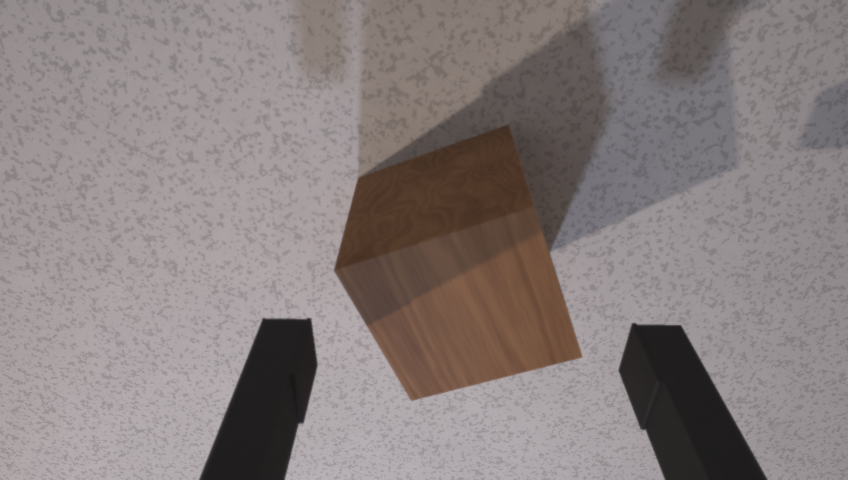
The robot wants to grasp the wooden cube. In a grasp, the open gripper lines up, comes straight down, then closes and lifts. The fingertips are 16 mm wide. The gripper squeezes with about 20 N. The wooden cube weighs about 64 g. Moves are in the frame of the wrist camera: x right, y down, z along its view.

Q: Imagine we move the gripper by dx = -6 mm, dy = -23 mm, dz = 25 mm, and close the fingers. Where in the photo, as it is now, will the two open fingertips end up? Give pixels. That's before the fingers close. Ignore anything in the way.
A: [312, 246] and [571, 249]

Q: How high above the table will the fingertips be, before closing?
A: 19 mm

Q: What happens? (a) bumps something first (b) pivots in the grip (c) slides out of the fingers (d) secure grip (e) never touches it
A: d

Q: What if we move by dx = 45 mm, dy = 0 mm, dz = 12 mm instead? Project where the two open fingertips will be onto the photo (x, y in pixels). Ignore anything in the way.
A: [496, 333] and [781, 338]
